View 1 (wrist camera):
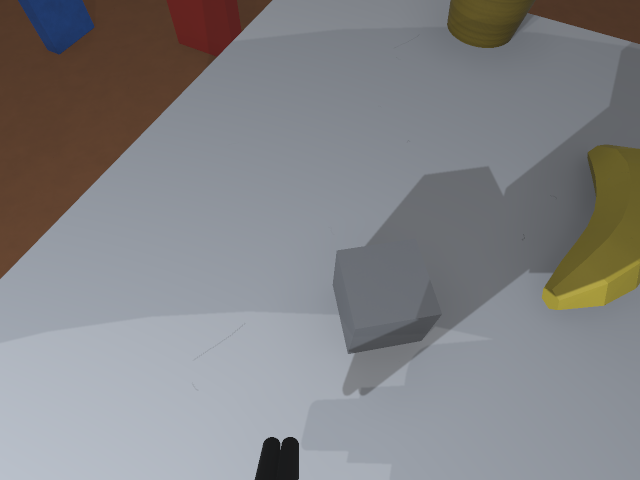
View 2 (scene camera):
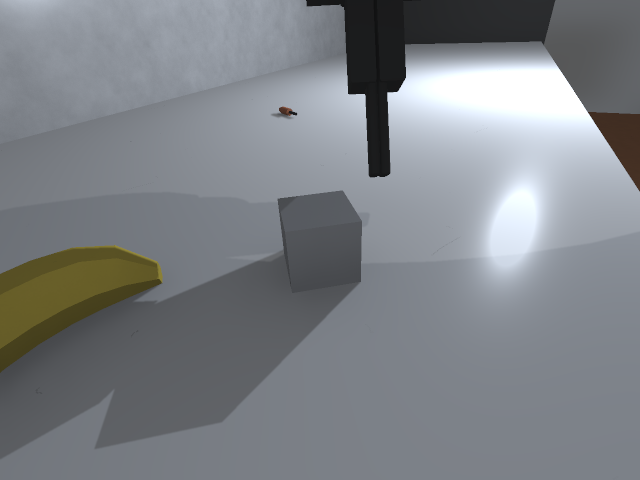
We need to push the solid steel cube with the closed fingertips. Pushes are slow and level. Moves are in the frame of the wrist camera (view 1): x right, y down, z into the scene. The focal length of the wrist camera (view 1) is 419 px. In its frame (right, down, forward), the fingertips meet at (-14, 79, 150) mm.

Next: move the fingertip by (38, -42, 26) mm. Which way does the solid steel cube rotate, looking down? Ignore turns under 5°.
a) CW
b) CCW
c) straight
c

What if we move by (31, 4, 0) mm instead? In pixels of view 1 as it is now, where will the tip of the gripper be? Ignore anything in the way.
(367, 469)

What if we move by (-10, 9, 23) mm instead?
(262, 452)
